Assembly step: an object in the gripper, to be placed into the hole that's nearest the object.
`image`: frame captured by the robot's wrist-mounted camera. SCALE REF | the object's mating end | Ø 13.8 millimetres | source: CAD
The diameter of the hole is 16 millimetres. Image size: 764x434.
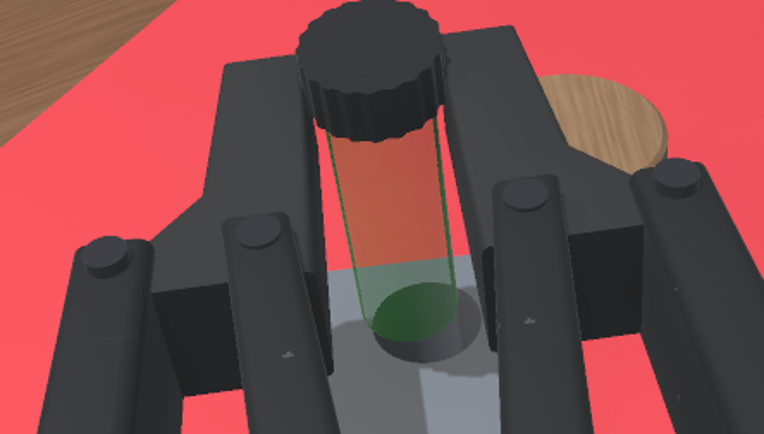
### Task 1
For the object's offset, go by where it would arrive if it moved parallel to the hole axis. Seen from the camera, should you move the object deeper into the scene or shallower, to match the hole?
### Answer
Deeper

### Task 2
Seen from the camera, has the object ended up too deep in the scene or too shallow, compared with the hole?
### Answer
Too shallow

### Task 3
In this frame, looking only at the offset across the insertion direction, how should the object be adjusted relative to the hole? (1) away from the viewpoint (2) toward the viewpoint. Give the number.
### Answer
1

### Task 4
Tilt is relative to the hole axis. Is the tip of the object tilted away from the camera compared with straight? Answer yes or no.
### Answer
yes

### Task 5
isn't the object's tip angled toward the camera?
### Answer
no

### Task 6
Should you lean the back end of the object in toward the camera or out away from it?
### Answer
away

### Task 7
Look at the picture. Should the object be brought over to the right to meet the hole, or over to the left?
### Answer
right
